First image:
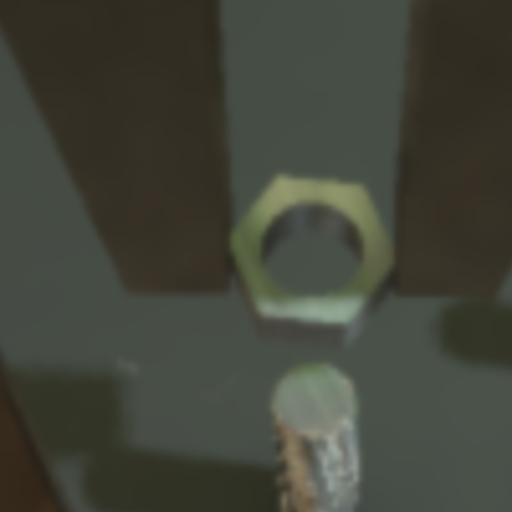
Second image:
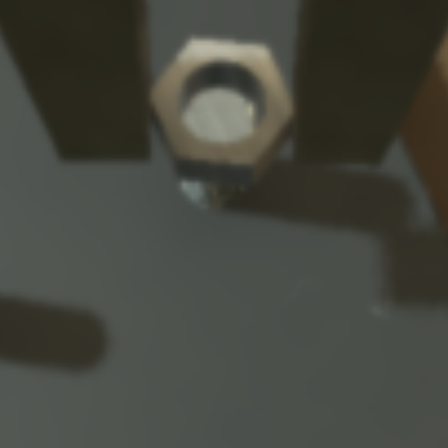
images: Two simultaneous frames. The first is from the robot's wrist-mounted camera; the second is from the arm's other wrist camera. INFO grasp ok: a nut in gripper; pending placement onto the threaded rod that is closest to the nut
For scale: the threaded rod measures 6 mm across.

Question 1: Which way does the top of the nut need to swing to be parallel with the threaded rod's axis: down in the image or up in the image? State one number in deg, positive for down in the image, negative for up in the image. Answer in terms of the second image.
+7
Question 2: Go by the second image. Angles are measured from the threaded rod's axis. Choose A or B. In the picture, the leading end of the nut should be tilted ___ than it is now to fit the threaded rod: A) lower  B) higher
B
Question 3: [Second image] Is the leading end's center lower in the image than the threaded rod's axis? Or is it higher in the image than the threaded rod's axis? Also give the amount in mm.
3.5 mm lower
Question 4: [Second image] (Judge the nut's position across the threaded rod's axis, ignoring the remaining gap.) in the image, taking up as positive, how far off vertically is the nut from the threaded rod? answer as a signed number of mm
-3.5 mm
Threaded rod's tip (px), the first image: [313, 398]
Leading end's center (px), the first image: [312, 278]
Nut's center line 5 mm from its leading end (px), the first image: [312, 250]
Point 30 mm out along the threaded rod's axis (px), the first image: [299, 178]
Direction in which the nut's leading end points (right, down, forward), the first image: [-0.04, 0.29, 0.96]
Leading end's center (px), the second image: [222, 127]
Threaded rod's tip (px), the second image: [219, 121]
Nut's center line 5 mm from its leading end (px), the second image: [222, 101]
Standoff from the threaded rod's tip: 11.2 mm
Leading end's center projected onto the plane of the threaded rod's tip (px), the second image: [217, 162]
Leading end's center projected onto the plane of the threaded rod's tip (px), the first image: [316, 353]
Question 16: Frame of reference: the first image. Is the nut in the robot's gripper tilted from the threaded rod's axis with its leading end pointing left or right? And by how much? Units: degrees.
1° left
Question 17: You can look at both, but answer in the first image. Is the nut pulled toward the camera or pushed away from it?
pushed
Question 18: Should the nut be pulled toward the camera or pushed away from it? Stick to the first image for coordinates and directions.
pulled
